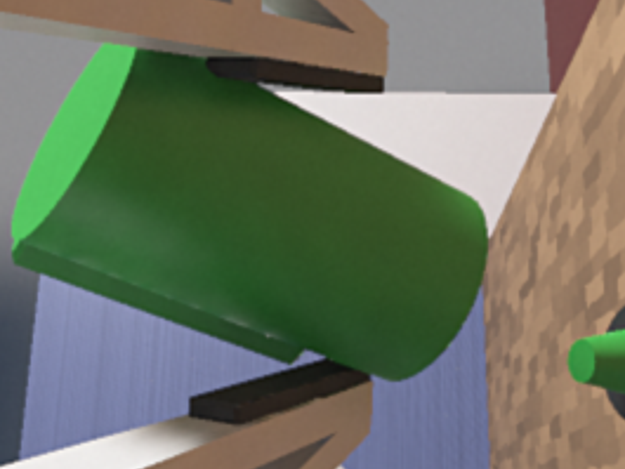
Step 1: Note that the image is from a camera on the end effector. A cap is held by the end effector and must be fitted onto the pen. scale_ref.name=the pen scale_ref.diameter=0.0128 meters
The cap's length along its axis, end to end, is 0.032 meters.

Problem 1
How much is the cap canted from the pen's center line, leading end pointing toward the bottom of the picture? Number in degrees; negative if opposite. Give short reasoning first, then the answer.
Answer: Leading end at [425, 285]
30 mm back along its center line: [106, 140]
If it were straight, that would be at [67, 259]
The difference has a component of 120.9 px toward the top of the picture
At about 13.67 px/mm, that's 120.9 / 13.67 = 8.8 mm
Its back end leans asin(8.8 / 30) = 17° that way, so its leading end points toward the bottom of the picture
Answer: +17
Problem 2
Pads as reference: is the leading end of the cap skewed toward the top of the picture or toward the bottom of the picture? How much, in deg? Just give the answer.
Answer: Down, 23 deg
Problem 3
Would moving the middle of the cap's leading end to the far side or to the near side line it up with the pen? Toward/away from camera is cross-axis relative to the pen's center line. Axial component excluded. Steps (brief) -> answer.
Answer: Leading end at [425, 285], pen at [581, 360]
Gap along the axis ≈ 11.2 mm
Pushed straight on, it lands at [527, 292]
Its miss has a component of 57.1 px to the far side
Scale that way ≈ 6.62 px/mm
Offset = 57.1 / 6.62 = 8.6 mm
Answer: Near side
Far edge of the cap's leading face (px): [376, 284]
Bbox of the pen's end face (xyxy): [567, 338, 594, 383]
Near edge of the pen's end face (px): [594, 362]
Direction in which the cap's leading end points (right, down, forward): [0.73, 0.44, 0.53]
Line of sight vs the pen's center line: 51 deg
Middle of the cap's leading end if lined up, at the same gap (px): [474, 358]
